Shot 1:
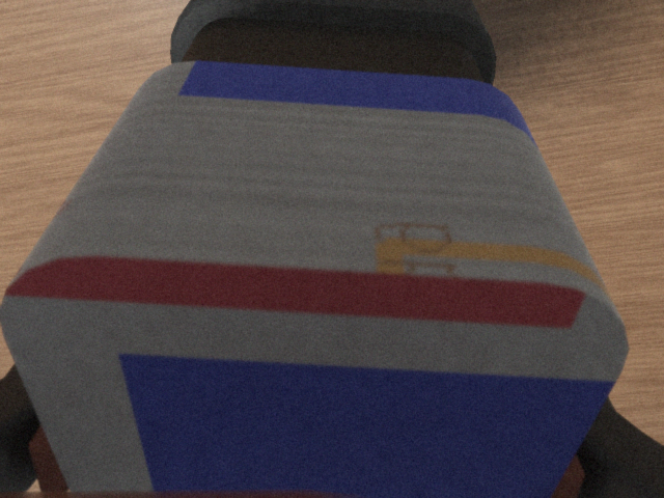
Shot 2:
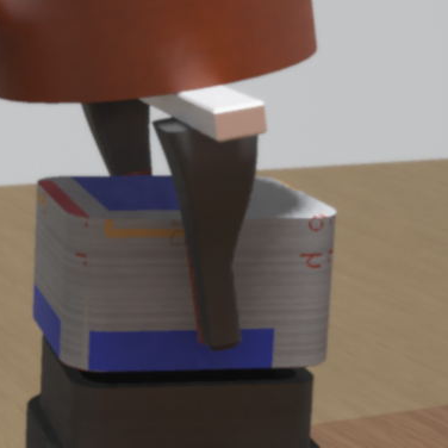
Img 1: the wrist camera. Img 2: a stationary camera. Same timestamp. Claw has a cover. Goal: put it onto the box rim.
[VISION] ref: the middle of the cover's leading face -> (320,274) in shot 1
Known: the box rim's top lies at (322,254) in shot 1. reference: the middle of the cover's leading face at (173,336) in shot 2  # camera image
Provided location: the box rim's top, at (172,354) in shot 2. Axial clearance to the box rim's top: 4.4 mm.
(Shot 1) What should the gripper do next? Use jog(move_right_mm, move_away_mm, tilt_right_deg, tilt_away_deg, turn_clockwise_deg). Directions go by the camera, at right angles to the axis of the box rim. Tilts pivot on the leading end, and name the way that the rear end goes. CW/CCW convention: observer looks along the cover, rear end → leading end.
jog(0.0, 0.0, 0, 0, 0)
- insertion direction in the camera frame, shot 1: [0.02, -0.63, 0.78]
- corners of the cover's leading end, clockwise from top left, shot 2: (26,308), (262,304), (339,366), (67,373)
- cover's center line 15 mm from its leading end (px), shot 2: (176,272)
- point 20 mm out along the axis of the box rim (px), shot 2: (176,269)
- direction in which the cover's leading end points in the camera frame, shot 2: [-0.02, 0.99, 0.15]
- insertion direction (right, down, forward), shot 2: [-0.02, 0.99, 0.15]
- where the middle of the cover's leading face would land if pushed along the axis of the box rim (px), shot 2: (172,354)
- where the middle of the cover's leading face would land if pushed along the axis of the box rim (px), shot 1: (322,254)

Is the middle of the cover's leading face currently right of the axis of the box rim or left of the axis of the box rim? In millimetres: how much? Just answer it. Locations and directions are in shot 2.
0 mm
